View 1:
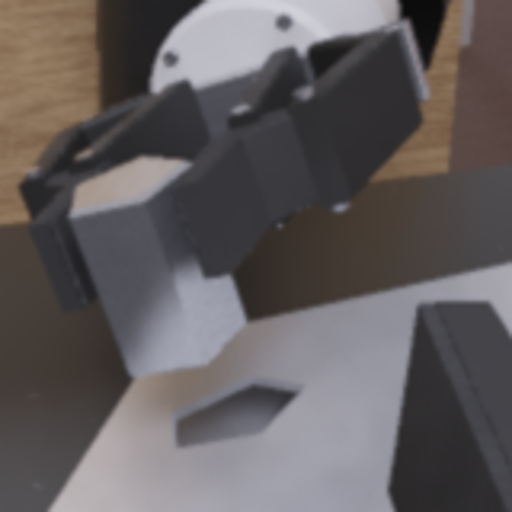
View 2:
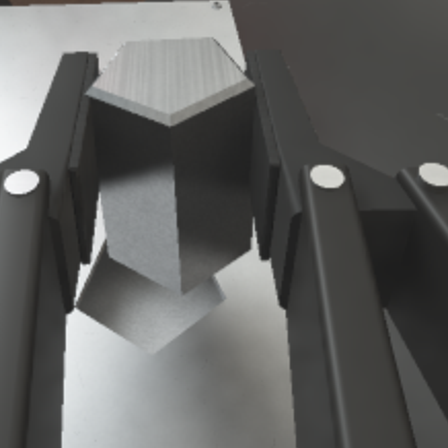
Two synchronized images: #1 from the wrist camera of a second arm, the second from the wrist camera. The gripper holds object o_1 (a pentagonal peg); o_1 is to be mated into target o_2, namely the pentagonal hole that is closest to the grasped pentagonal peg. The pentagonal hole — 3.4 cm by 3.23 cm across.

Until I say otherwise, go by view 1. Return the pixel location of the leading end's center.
[183, 346]
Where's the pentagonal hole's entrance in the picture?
[232, 410]
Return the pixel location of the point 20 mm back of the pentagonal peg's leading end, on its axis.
[155, 269]
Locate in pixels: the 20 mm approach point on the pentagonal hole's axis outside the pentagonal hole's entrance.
[203, 333]
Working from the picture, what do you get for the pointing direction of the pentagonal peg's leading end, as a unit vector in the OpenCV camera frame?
[0.34, 0.86, 0.39]
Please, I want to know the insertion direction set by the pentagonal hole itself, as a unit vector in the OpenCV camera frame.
[0.36, 0.88, 0.32]
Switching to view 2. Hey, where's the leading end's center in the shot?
[180, 239]
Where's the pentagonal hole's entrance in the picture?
[150, 282]
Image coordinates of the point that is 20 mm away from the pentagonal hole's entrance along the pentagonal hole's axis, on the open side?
[147, 221]
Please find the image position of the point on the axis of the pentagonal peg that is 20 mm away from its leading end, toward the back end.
[175, 165]
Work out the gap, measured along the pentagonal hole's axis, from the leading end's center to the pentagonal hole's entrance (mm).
17
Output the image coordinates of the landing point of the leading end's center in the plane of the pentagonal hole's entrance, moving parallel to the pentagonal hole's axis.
[180, 290]
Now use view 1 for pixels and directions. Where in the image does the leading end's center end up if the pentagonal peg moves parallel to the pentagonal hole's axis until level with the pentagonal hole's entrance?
[208, 410]
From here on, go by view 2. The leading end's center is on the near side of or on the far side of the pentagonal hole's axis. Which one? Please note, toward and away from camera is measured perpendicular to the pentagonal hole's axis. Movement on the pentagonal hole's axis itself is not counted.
Near side
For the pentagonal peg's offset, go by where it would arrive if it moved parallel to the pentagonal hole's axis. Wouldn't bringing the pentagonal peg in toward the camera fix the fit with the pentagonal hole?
No
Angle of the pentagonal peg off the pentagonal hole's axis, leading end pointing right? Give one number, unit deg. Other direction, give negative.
2.4
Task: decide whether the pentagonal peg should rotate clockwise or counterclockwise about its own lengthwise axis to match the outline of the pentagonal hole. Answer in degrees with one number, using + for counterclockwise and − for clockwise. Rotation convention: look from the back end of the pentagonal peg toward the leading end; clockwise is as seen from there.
2.1
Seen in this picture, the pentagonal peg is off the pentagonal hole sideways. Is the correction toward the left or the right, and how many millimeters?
Toward the left, 7 mm
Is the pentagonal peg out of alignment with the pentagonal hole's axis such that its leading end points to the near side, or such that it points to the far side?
Near side
